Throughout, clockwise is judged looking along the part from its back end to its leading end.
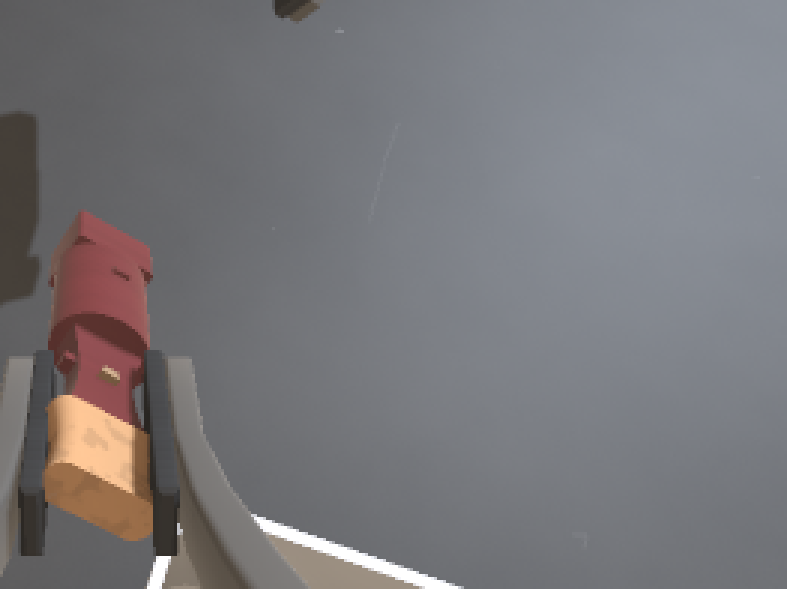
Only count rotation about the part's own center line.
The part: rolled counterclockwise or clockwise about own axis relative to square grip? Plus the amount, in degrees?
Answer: 31° clockwise
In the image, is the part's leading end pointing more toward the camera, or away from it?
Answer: away
